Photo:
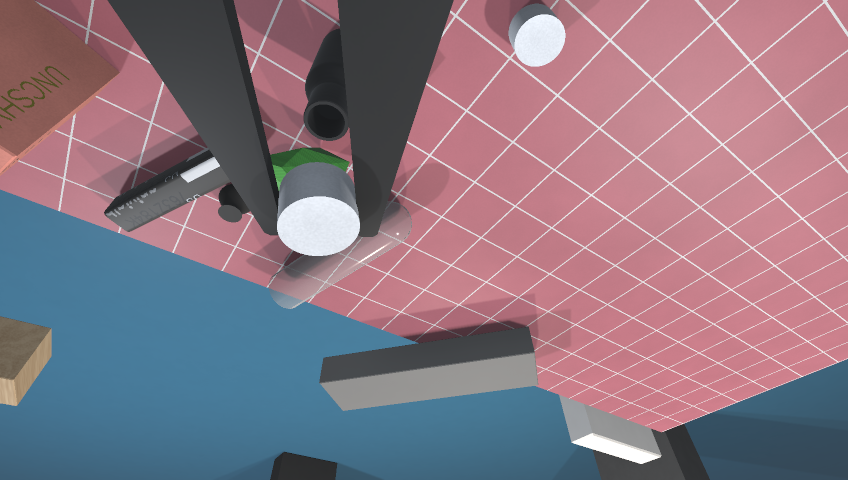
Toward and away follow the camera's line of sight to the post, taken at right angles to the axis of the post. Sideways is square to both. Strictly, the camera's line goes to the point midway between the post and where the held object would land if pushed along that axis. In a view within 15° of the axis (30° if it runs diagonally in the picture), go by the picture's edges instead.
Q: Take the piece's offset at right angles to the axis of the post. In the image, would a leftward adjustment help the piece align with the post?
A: Yes
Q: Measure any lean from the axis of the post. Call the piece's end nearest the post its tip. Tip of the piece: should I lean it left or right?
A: Right.
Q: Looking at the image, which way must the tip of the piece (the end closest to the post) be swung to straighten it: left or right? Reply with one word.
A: right
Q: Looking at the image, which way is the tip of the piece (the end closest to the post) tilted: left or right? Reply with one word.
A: left
